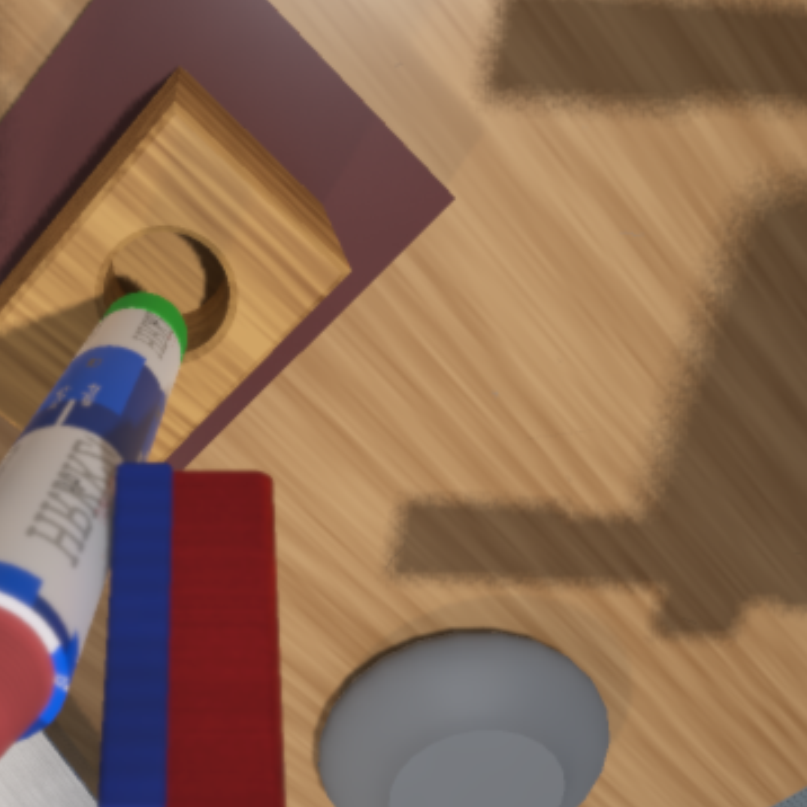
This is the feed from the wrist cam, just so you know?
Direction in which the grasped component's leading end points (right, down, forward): [0.07, -0.43, 0.90]
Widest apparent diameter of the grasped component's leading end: 76 px
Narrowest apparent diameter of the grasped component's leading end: 72 px
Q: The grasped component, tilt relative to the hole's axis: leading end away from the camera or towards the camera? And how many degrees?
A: 5 degrees away
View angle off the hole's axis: 18 degrees
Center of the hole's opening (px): (166, 298)
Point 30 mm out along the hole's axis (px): (160, 362)
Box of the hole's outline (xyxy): [102, 234, 229, 358]
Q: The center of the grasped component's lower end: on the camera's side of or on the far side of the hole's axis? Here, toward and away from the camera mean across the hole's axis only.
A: Far side
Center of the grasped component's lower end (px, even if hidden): (144, 334)
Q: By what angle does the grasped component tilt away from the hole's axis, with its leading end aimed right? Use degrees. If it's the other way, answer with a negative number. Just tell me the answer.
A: 5
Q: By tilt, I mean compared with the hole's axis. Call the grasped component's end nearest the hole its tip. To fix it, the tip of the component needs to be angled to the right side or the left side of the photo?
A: It needs to be angled to the left side.
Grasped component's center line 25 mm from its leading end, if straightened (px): (136, 394)
